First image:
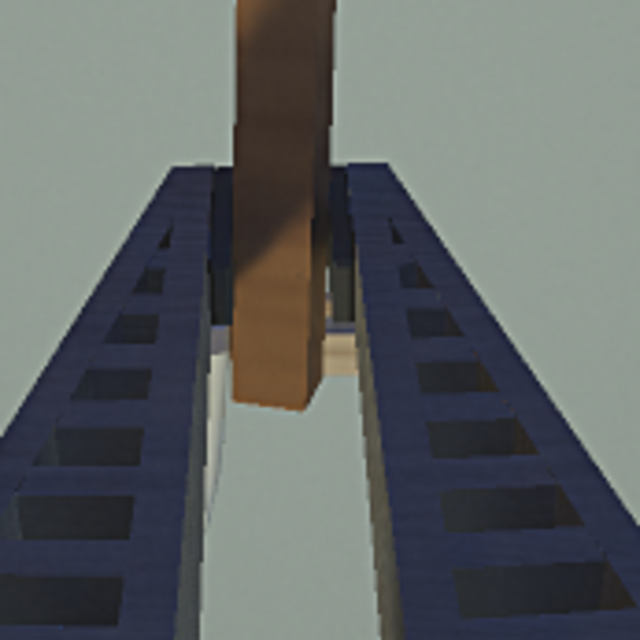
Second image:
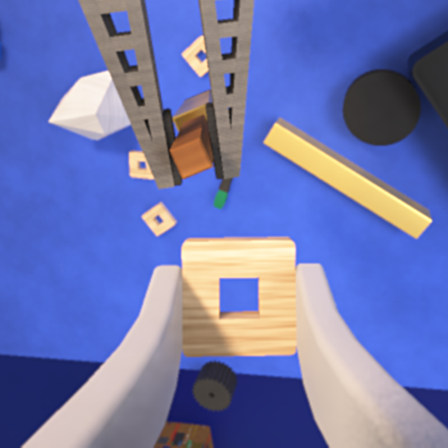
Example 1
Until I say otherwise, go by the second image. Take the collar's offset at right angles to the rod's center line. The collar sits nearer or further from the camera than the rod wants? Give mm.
Further, 29.1 mm.
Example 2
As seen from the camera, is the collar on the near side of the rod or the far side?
far
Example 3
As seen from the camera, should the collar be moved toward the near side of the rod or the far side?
near
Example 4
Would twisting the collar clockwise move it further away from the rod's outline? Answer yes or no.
Yes
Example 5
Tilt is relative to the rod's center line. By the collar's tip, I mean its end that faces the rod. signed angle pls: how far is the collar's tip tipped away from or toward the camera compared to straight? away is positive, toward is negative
+12°
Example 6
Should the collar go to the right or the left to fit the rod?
It should go to the left.
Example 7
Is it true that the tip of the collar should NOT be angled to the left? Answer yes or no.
no
